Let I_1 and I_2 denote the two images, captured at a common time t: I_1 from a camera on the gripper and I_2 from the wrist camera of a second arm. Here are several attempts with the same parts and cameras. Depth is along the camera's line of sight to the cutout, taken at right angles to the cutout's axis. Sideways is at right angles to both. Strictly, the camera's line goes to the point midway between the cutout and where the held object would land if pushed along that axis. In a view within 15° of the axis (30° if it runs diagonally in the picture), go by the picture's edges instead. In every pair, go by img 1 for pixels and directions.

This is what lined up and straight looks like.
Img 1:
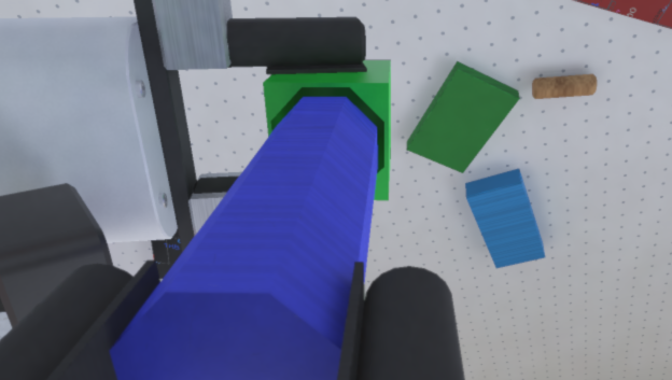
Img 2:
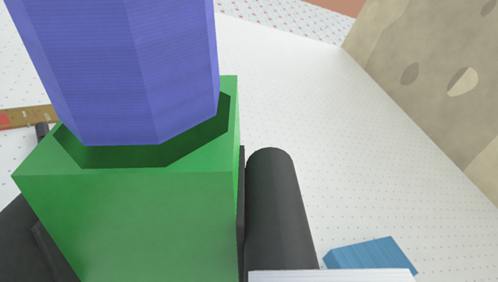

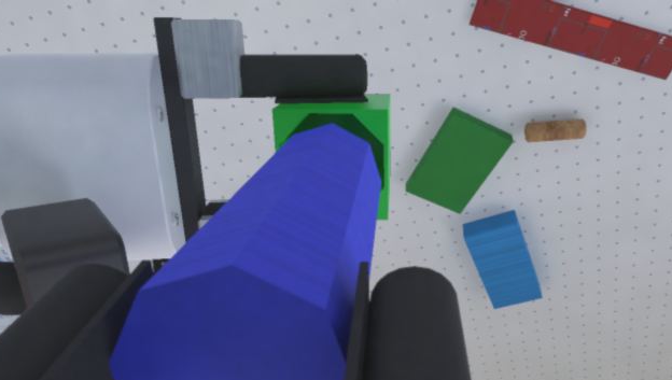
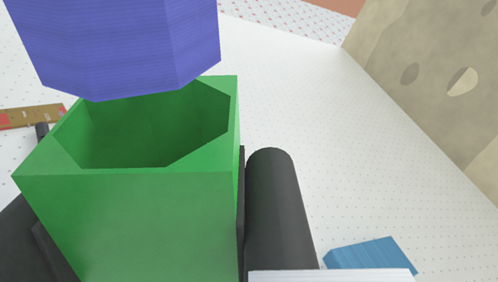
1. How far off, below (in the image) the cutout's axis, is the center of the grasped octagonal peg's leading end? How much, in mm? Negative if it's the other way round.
0
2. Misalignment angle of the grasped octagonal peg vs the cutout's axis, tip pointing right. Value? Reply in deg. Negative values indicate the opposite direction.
0
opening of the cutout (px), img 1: (332, 166)
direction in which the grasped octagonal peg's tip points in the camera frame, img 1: [0.02, -0.38, 0.93]
